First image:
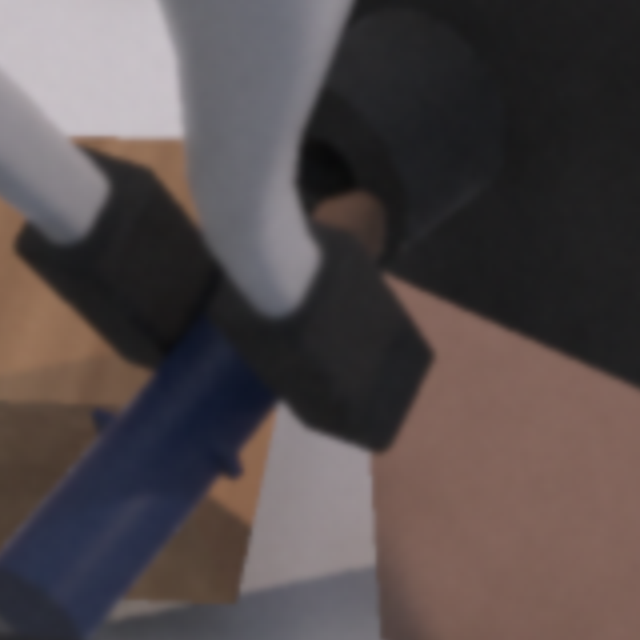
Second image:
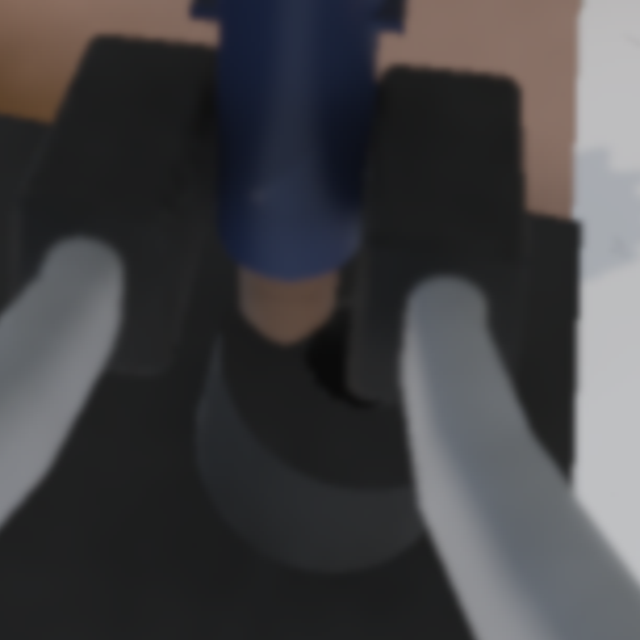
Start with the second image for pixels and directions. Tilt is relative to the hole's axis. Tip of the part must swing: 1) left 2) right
1

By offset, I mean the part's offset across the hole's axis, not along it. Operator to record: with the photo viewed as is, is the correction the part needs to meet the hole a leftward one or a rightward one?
Rightward

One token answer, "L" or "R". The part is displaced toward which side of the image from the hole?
L

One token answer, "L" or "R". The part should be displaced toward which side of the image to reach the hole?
R

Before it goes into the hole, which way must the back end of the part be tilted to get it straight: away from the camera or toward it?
The back end must be tilted 6° toward the camera.

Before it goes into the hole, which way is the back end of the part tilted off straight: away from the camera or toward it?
The back end is tilted 6° away from the camera.

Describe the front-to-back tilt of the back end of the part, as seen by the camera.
Leaning away from the camera
